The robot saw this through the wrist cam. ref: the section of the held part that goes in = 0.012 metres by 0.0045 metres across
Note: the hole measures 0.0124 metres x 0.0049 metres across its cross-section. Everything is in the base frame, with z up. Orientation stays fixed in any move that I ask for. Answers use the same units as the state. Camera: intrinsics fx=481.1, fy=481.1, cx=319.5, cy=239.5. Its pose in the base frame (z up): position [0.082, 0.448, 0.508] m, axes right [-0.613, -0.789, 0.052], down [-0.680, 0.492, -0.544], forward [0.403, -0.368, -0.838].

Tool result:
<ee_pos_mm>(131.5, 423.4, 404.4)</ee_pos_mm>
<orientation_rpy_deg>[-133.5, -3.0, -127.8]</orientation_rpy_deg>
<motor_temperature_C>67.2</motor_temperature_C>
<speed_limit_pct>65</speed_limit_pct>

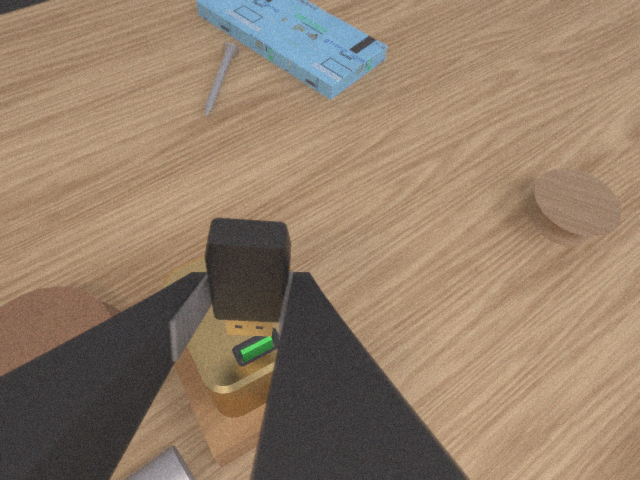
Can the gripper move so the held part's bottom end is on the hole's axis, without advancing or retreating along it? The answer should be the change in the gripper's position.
(-1.3, -0.8, 0.0)
